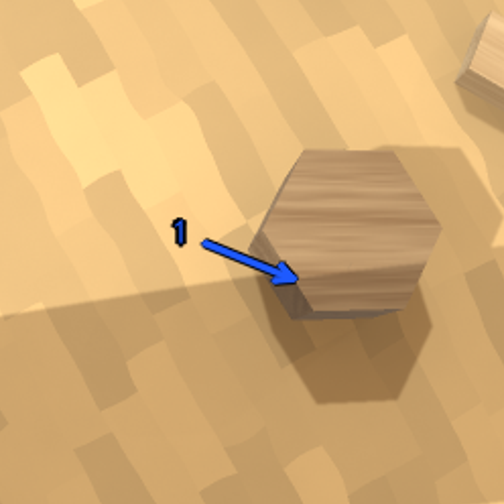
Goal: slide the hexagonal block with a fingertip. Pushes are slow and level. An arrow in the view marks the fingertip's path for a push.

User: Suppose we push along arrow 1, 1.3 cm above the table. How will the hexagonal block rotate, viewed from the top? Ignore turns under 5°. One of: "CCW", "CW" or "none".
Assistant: CCW
